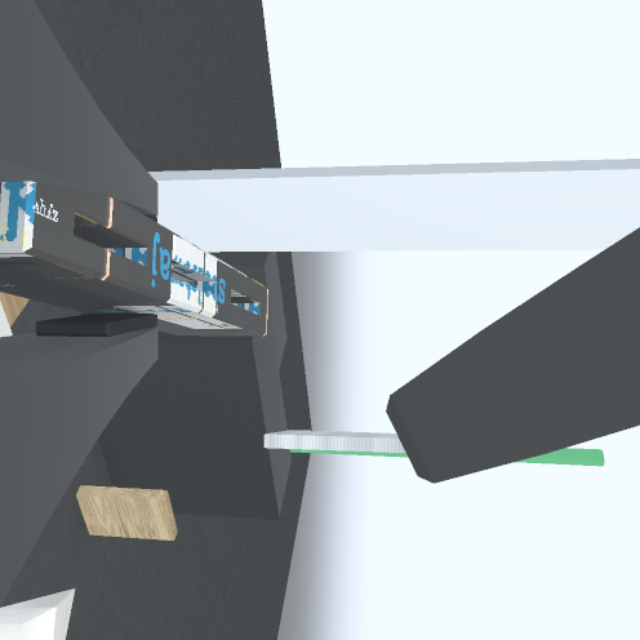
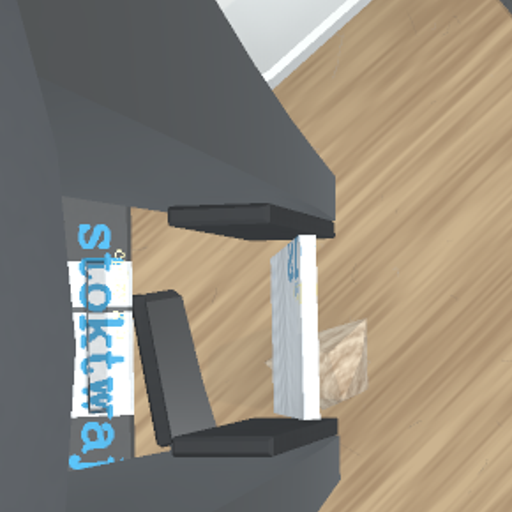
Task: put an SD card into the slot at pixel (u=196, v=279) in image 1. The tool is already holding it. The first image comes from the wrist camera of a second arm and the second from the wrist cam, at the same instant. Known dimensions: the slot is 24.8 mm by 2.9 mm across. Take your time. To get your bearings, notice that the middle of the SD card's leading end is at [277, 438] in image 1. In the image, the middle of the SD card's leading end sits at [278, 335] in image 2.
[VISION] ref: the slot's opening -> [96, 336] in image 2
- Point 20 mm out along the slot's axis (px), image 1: [306, 278]
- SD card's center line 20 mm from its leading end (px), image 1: [397, 442]
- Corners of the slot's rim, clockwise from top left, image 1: [173, 259], [216, 281], [216, 295], [172, 276]
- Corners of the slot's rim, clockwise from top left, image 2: [85, 259], [104, 259], [106, 413], [87, 414]
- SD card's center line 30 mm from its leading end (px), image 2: [307, 327]
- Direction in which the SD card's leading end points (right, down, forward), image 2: [-0.31, 0.05, 0.95]
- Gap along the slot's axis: 15.5 mm
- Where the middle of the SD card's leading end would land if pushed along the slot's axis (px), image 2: [267, 334]
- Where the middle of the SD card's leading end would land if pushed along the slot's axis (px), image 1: [189, 434]
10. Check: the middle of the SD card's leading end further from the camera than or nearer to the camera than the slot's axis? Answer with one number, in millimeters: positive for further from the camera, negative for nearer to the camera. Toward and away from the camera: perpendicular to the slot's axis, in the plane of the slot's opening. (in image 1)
-1.8
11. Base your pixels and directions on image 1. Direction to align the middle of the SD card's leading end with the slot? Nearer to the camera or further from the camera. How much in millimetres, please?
Further, 1.8 mm
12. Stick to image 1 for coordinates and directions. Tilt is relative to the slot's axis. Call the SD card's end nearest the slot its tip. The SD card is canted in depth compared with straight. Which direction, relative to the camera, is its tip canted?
Toward the camera
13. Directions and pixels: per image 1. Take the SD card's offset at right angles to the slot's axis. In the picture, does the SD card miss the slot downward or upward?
It misses downward in the picture.
